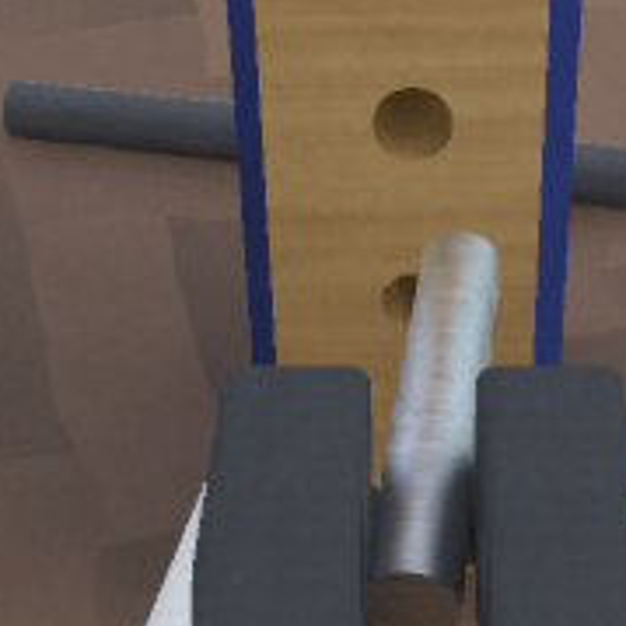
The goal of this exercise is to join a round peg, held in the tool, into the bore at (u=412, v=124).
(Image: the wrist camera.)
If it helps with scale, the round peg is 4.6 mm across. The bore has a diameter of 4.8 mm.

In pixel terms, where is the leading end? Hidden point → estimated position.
(461, 265)

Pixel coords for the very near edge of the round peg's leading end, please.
(461, 231)

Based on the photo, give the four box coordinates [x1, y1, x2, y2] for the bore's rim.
[372, 88, 453, 160]

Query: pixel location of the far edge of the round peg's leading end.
(461, 298)

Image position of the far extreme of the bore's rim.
(413, 161)

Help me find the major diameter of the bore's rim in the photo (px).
82

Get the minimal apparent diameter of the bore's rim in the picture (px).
73

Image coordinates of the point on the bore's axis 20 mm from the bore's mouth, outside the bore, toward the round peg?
(410, 312)

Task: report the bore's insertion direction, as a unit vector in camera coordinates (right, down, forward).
[0.00, -0.58, 0.82]

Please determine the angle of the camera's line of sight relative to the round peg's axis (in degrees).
33

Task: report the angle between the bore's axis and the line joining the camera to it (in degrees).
27

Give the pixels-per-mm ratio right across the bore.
16.9

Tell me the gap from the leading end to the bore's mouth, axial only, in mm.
7.0

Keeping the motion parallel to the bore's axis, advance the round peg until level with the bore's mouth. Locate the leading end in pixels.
(459, 204)

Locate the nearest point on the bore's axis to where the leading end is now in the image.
(412, 182)

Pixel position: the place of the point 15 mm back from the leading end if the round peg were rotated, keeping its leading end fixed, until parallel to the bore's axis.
(466, 424)

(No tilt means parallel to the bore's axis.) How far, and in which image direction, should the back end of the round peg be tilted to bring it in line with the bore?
6° to the right

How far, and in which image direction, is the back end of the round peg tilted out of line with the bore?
6° to the left

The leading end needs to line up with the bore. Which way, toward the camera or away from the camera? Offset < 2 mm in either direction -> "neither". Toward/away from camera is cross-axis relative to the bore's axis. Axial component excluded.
toward

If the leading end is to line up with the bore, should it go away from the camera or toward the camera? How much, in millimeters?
5.5 mm toward

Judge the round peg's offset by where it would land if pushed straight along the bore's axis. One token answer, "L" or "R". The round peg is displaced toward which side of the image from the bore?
R
